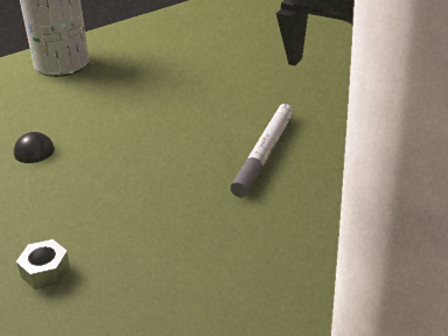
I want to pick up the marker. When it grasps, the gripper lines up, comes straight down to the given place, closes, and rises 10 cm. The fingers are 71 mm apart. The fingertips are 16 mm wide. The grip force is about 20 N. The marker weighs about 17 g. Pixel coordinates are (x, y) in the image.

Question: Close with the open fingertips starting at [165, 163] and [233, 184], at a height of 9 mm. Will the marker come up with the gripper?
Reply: No.
